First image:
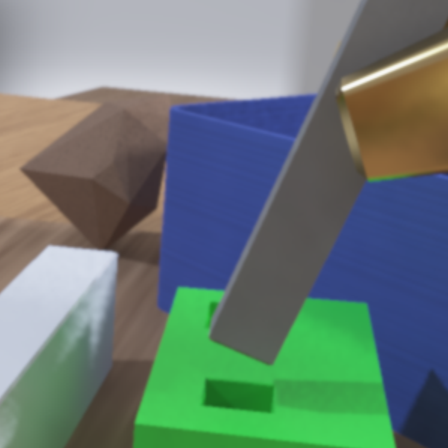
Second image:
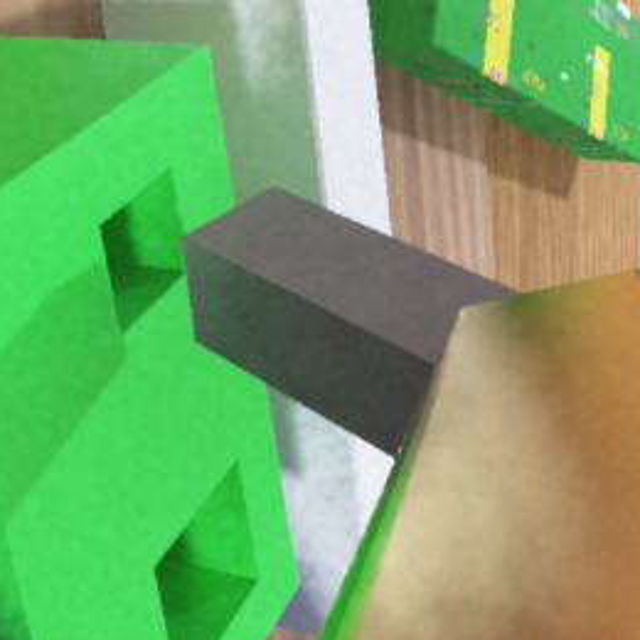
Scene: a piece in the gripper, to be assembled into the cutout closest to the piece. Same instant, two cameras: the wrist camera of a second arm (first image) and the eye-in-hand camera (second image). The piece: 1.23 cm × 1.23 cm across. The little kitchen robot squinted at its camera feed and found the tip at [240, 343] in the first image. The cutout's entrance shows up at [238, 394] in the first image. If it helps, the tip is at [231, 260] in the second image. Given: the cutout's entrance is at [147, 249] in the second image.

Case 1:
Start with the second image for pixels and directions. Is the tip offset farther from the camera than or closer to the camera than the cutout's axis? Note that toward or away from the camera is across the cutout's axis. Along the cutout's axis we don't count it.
farther
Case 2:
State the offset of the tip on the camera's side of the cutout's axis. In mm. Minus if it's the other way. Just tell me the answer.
-0.9
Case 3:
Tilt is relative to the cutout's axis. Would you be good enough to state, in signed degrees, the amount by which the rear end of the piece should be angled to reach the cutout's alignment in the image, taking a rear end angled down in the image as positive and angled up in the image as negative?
-14°
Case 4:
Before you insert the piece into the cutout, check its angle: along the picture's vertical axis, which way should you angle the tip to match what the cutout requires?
Down
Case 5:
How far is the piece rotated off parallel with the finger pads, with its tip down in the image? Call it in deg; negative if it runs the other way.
-12
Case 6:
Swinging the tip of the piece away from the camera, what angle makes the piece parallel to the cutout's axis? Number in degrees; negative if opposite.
-14
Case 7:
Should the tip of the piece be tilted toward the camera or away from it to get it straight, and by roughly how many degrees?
Toward the camera, 14°
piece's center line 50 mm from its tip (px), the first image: [369, 77]
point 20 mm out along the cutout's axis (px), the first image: [249, 292]
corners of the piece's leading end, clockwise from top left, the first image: [213, 323], [268, 347], [268, 365], [210, 340]
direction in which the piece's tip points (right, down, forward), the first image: [-0.35, 0.86, 0.38]
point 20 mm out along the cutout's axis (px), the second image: [313, 269]
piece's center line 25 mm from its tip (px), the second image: [409, 350]
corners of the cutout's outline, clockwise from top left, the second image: [100, 226], [170, 168], [189, 271], [122, 336]
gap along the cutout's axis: 9.9 mm
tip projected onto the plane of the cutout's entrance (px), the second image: [152, 250]
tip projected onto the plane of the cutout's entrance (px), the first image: [235, 393]
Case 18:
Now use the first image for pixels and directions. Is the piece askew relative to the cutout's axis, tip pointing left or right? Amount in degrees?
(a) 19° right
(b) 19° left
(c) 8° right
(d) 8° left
b
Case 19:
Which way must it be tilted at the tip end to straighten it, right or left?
right
